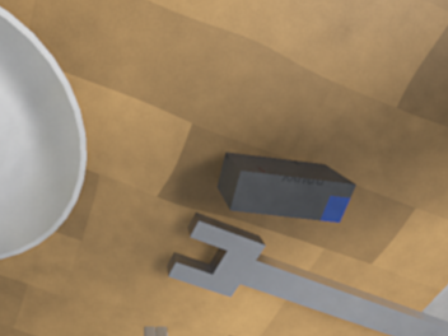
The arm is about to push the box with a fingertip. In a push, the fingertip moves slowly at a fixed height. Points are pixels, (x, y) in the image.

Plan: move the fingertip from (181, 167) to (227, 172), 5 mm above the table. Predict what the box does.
It slides along with almost no turn.
